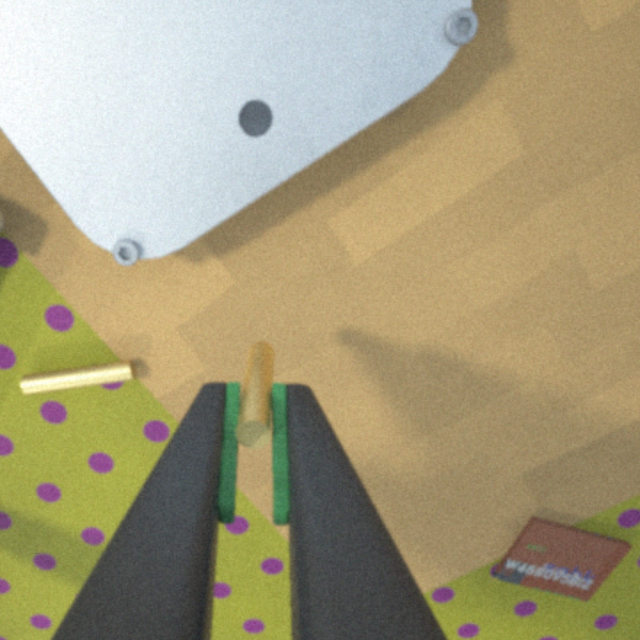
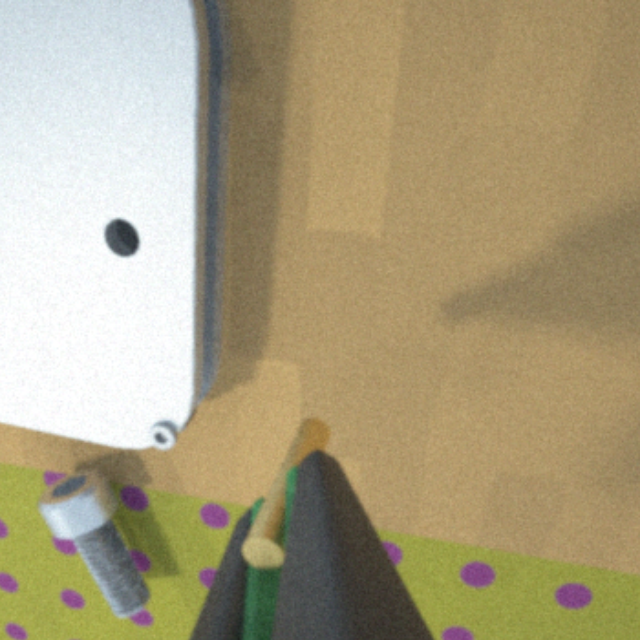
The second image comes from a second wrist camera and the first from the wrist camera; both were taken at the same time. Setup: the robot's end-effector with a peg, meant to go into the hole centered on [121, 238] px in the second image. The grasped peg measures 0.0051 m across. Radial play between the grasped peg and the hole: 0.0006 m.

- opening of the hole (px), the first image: (255, 118)
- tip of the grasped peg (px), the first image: (261, 353)
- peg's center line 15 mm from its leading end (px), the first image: (257, 391)
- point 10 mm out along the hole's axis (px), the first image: (254, 120)
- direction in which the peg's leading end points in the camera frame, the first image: [0.06, -0.43, 0.90]
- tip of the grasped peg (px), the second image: (314, 431)
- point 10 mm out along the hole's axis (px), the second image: (91, 255)
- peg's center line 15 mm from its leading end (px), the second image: (289, 490)
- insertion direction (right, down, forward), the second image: [0.24, -0.50, 0.83]
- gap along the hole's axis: 10.9 mm
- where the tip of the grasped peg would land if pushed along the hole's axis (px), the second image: (327, 399)
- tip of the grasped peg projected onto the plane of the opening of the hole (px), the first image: (261, 331)
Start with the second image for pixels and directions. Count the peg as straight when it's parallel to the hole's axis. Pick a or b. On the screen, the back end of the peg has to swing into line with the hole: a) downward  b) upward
b
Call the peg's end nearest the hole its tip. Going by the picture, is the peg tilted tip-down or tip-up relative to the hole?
tip-up
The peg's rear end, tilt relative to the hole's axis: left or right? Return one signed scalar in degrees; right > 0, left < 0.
-1.2
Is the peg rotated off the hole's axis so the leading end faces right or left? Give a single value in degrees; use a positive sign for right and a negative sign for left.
1.2
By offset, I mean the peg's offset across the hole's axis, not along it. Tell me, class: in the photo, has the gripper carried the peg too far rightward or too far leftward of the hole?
It has carried it too far rightward.
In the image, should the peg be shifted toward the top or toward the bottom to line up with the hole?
Toward the top
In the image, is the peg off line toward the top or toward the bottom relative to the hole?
Toward the bottom
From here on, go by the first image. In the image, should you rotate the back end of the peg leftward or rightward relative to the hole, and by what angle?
Rightward, 2.5°
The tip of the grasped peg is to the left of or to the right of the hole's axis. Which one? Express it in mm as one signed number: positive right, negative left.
1.4
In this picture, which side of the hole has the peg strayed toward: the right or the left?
It has strayed toward the right.
